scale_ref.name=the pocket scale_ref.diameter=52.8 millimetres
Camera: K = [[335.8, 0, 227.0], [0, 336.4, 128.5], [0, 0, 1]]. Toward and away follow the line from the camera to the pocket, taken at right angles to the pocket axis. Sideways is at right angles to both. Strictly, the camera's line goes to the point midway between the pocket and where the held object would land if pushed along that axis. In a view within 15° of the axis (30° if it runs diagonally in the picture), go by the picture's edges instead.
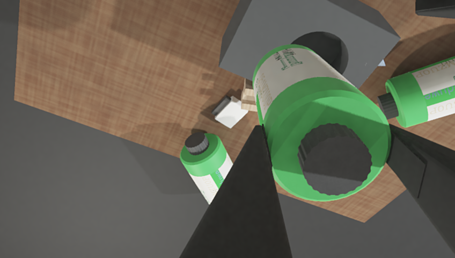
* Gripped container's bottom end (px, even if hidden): x=288, y=80
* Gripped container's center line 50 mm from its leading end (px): x=302, y=104
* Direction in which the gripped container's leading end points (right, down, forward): [0.02, -0.40, 0.92]
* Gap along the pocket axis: 43.9 mm
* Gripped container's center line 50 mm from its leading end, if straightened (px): x=297, y=126
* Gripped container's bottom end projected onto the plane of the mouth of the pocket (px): x=283, y=51

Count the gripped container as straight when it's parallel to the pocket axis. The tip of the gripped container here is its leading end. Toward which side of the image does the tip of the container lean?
Left

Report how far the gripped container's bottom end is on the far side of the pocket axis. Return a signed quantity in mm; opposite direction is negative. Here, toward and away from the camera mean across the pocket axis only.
-17.6

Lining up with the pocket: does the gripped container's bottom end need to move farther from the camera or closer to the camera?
Farther

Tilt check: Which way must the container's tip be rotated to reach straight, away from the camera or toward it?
The tip must be rotated 15° toward the camera.

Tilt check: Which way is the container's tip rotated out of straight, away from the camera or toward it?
The tip is rotated 15° away from the camera.

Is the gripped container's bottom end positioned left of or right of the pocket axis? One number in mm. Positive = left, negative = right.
21.1
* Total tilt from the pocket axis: 16°
